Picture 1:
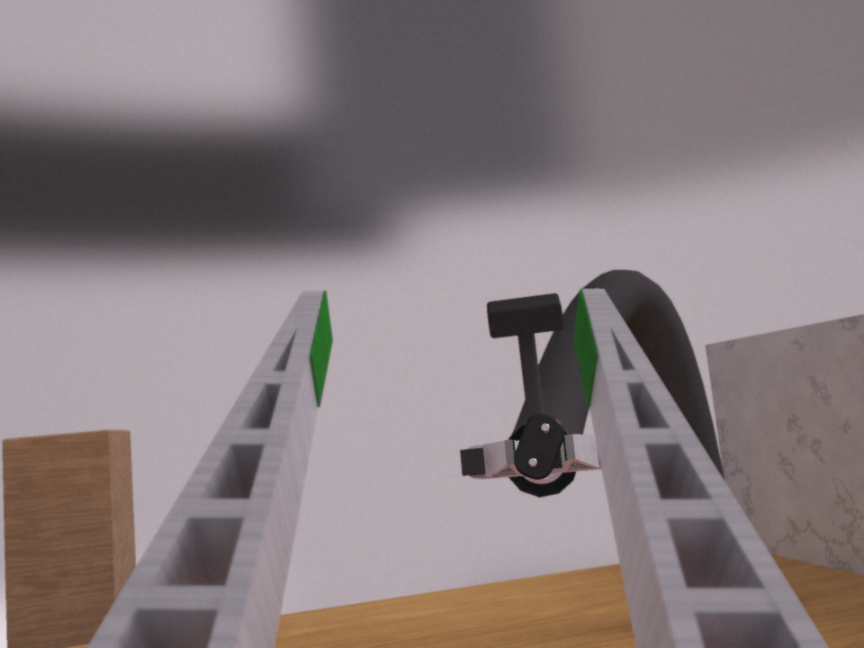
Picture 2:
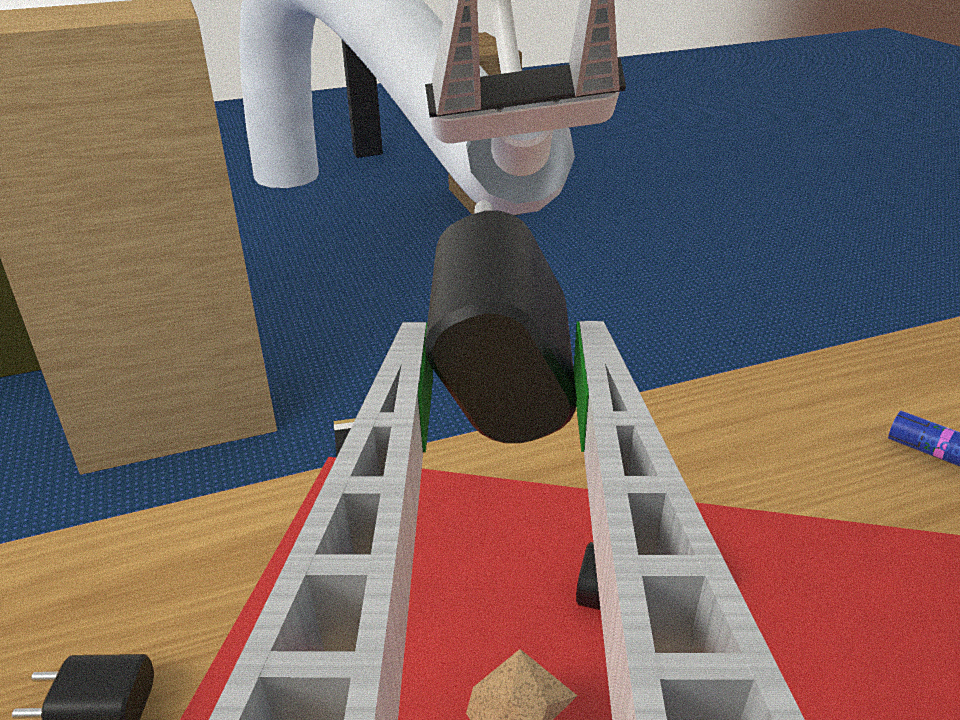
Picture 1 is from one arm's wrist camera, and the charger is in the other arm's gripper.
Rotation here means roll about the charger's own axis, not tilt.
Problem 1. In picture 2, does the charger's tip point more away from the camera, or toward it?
Away
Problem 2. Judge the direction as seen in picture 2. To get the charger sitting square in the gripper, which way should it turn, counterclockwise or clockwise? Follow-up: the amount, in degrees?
26 deg clockwise
